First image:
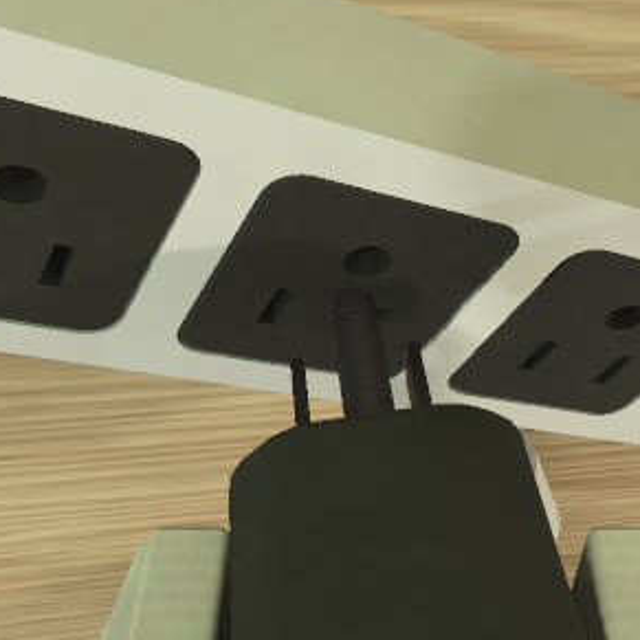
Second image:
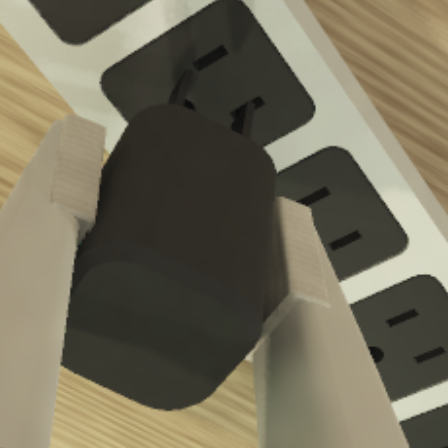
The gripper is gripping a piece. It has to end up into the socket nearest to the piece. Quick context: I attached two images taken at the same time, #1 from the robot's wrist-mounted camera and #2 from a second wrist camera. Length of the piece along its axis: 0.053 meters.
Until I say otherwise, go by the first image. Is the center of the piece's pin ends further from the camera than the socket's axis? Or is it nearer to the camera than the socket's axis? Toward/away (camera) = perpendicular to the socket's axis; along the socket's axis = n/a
nearer
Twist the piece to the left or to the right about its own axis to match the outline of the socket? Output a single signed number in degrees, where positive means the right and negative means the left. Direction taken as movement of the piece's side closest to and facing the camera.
+28
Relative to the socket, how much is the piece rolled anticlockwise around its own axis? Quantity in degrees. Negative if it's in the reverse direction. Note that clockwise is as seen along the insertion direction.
+28
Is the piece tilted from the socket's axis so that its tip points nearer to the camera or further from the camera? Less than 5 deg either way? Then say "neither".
further
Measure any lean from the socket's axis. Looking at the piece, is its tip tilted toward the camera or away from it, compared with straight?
away
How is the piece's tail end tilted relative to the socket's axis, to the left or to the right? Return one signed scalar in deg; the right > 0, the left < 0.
+2
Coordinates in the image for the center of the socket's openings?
(344, 291)
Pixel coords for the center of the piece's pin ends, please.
(353, 336)
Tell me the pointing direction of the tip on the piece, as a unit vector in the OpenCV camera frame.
[-0.16, -0.59, 0.79]
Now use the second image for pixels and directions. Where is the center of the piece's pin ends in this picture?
(200, 117)
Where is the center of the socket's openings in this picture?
(206, 96)
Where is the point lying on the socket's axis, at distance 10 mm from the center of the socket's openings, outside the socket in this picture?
(204, 121)
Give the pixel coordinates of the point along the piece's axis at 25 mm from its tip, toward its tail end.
(178, 203)
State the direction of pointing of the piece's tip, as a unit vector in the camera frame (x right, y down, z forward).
[0.18, -0.53, 0.83]
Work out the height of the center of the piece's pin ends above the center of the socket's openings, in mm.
6.8 mm
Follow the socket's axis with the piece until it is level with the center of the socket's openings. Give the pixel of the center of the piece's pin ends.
(202, 100)
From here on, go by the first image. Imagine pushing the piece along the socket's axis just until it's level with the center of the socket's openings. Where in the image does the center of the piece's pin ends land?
(348, 285)
